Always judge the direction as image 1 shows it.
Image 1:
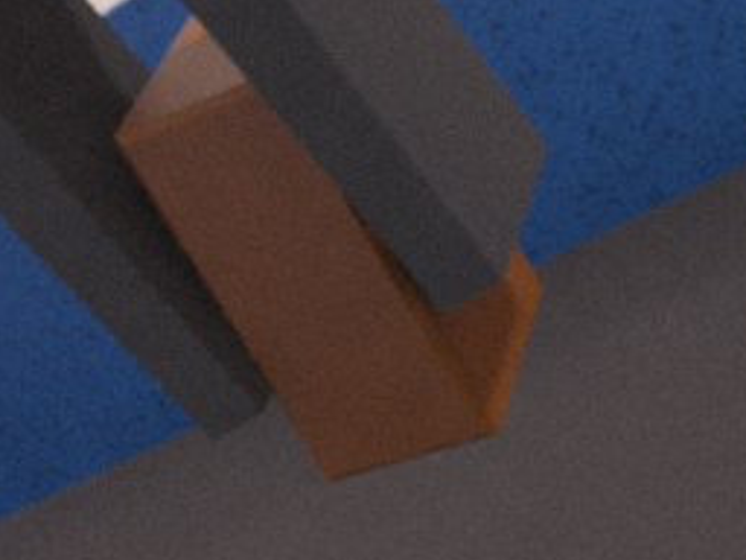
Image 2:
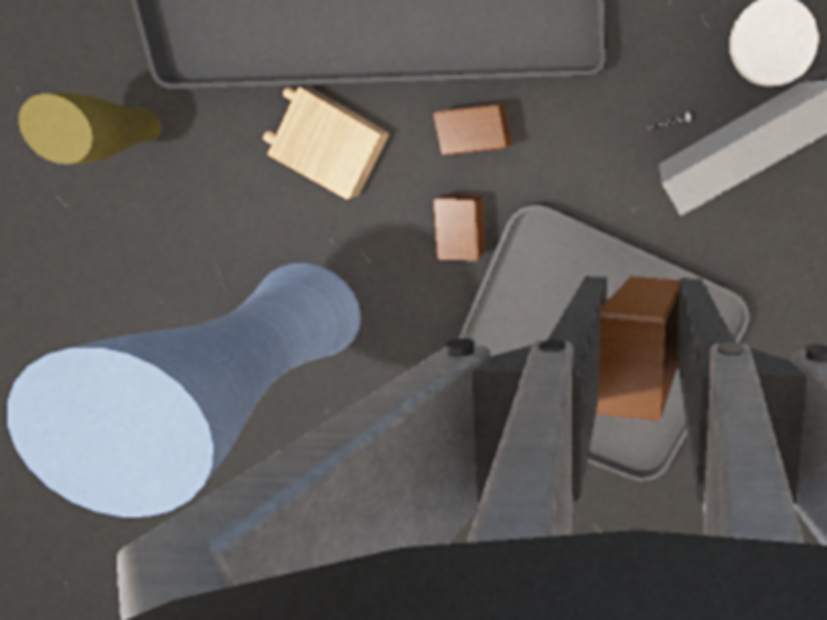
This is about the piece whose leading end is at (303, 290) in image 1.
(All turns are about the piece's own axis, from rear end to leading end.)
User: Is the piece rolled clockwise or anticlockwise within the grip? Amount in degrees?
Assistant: Clockwise, 11 degrees
